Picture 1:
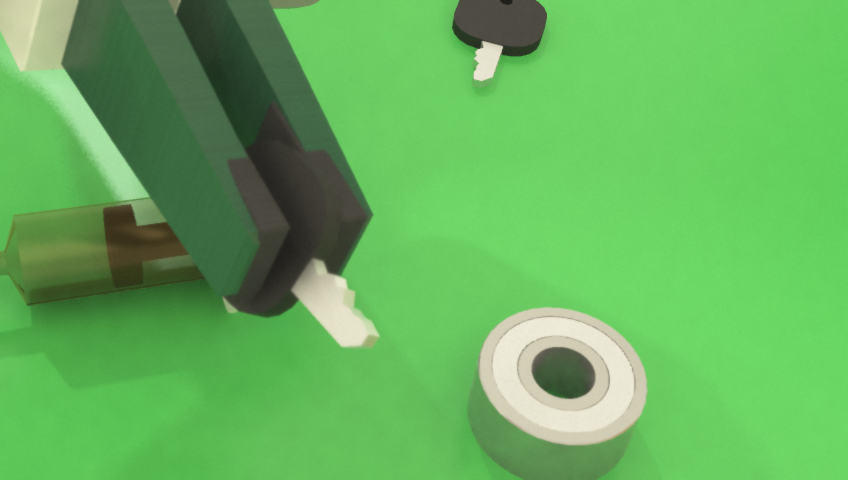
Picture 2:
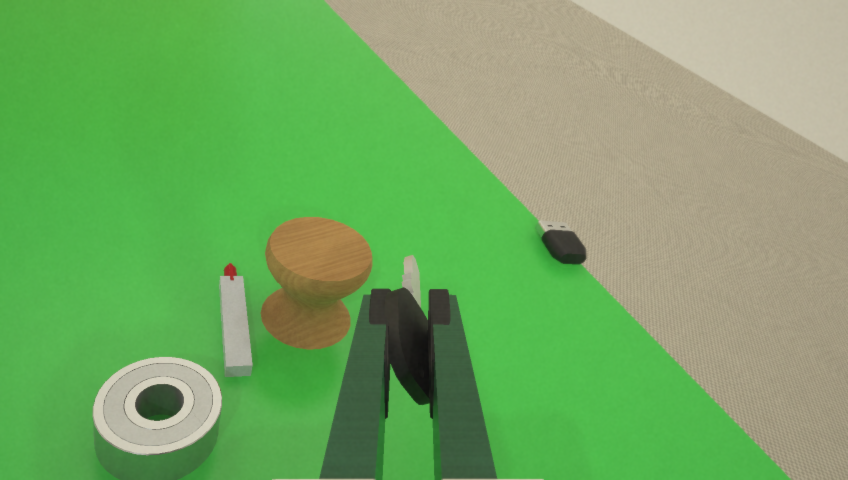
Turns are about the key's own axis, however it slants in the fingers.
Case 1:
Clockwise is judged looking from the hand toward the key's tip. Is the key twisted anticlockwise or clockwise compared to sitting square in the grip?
Anticlockwise
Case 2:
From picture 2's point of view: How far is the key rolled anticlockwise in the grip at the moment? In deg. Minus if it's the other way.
23.6
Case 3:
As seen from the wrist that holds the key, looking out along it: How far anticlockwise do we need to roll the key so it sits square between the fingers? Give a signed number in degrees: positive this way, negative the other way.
-23.6
